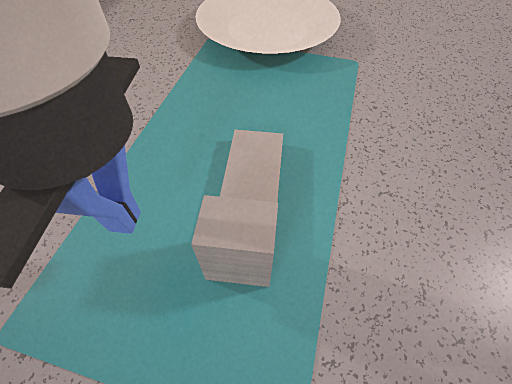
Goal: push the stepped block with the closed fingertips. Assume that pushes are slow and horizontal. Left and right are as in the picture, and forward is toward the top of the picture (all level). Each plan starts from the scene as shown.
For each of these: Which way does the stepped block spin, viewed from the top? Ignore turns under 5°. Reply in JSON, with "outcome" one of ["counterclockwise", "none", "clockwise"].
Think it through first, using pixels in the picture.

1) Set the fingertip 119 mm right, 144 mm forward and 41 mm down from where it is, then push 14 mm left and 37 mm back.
Center of mass: (245, 212)
Path: (289, 117) to (278, 144)
Looking along the push, its line passes 1 mm right of the center of mass.
That leaves almost no lever to turn it.
Answer: {"outcome": "none"}

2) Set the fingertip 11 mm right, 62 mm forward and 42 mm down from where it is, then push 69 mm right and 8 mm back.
Center of mass: (245, 212)
Path: (173, 182) to (252, 189)
Looking along the push, its line passes 30 mm left of the center of mass.
Pushing on the left turns it clockwise.
Answer: {"outcome": "clockwise"}

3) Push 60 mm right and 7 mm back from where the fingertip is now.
Center of mass: (245, 212)
Path: (124, 220) to (217, 230)
Looking along the push, its line passes 34 mm right of the center of mass.
Pushing on the right turns it counterclockwise.
Answer: {"outcome": "counterclockwise"}

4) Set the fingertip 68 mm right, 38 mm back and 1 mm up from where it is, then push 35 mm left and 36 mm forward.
Center of mass: (245, 212)
Path: (229, 279) to (176, 222)
Looking along the push, its line passes 49 mm left of the center of mass.
Pushing on the left turns it clockwise.
Answer: {"outcome": "clockwise"}

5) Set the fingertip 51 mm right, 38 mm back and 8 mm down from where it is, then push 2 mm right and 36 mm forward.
Center of mass: (245, 212)
Path: (200, 284) to (210, 229)
Looking along the push, its line passes 20 mm left of the center of mass.
Pushing on the left turns it clockwise.
Answer: {"outcome": "clockwise"}
